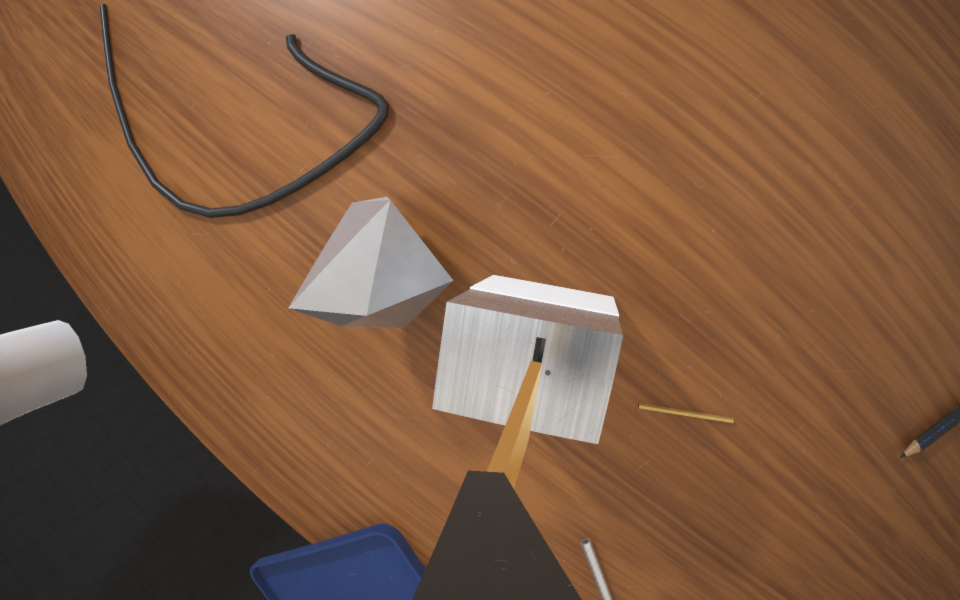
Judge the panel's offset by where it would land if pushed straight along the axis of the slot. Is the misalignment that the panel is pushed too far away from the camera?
No
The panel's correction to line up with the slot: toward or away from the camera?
Away
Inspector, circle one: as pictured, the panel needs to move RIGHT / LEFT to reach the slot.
Left
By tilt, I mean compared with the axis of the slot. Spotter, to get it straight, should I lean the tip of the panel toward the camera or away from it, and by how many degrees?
Away from the camera, 6°
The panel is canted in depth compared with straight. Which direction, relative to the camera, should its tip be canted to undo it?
Away from the camera
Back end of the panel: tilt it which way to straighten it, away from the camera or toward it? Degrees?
Toward the camera, 6°
